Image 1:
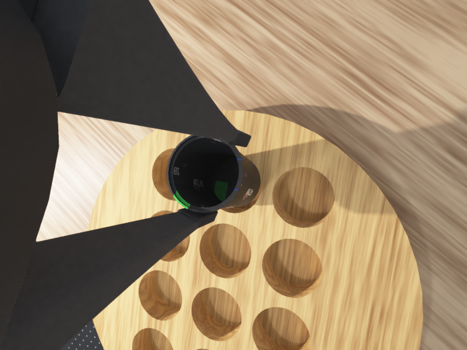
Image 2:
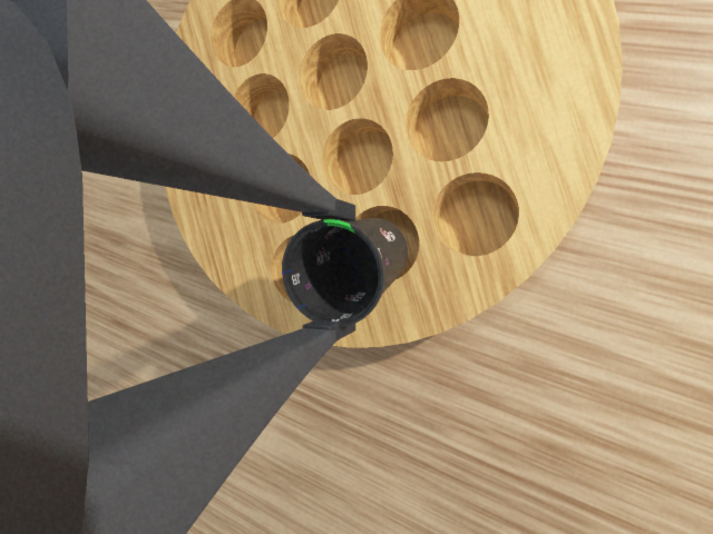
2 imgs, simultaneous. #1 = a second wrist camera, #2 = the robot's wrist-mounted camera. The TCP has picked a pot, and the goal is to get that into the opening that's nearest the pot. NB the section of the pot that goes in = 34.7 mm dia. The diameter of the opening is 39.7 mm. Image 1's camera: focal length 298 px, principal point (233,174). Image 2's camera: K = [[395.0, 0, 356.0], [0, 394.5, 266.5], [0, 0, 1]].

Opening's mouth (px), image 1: (233,185)
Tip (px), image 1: (235,181)
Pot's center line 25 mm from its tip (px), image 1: (223,177)
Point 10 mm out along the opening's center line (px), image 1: (228,186)
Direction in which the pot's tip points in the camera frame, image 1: [0.29, 0.11, 0.95]
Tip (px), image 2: (373,252)
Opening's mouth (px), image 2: (381,244)
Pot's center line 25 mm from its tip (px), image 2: (357,260)
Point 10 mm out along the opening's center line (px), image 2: (375,243)
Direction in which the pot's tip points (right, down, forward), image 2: [0.32, -0.18, 0.93]
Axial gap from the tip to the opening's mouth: 6.4 mm
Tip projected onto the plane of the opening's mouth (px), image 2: (377,252)
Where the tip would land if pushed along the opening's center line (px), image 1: (238,180)

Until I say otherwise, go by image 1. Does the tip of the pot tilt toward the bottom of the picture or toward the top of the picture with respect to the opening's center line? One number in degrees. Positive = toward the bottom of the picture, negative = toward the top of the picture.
7.5

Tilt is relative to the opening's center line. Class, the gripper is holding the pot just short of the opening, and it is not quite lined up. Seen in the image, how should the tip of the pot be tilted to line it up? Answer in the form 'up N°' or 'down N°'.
up 7.5°

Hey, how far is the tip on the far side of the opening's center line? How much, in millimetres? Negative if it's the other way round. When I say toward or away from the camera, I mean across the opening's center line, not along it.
-4.0

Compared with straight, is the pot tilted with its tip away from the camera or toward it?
It's tilted with its tip away from the camera.

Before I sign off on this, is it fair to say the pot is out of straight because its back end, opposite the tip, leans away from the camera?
No

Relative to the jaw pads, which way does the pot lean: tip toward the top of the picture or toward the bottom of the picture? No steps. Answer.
Down

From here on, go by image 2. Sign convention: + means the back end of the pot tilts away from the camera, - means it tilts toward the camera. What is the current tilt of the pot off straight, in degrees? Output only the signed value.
-1.5

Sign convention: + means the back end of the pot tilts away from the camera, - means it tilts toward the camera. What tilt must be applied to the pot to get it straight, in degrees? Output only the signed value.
+1.5

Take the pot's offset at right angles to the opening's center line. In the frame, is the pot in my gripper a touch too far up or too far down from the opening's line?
down

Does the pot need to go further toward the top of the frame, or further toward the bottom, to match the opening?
Further toward the top
